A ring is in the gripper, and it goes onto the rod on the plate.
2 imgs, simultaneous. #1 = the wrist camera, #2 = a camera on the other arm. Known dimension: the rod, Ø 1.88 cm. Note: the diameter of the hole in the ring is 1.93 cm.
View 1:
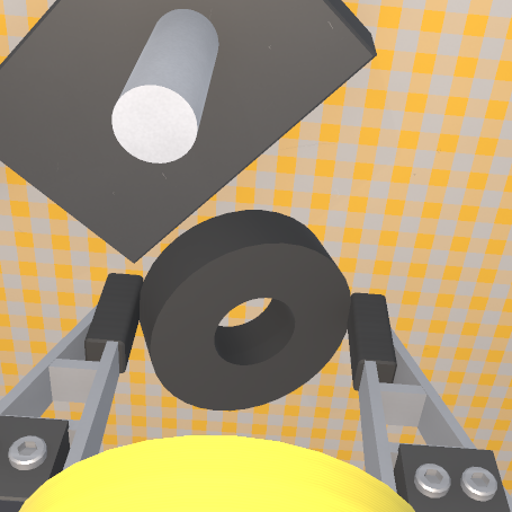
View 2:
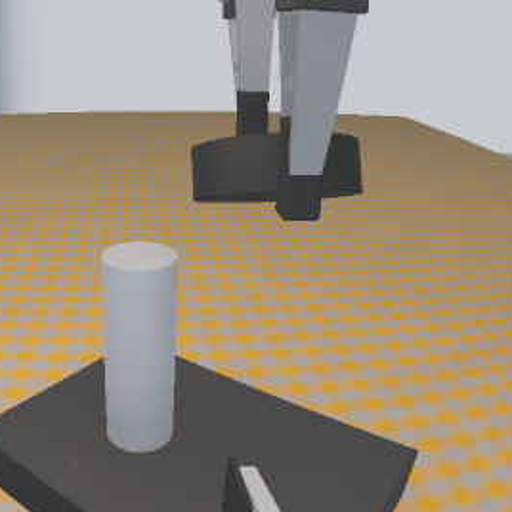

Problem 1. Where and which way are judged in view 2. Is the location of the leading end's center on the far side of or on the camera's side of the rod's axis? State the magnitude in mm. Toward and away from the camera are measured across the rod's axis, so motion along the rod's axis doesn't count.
Far side, 26 mm
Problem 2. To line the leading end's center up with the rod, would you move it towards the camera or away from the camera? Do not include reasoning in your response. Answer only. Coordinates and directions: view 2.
Towards
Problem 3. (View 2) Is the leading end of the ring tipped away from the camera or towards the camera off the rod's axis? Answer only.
Towards
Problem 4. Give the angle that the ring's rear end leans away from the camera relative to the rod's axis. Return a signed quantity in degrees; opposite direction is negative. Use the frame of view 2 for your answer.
+19.8
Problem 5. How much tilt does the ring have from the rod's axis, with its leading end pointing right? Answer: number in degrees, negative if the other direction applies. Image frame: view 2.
+4.7
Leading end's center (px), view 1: [236, 294]
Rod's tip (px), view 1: [154, 125]
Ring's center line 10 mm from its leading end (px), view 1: [249, 320]
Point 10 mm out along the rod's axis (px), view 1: [147, 145]
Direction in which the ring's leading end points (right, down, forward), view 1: [-0.34, -0.52, 0.78]
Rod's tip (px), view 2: [139, 255]
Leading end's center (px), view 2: [278, 197]
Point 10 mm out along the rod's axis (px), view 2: [139, 216]
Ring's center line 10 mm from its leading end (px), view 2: [276, 162]
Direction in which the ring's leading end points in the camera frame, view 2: [0.04, 1.00, -0.03]
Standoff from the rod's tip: 8 mm
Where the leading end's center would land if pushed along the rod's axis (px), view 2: [276, 225]
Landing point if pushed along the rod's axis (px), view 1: [239, 274]
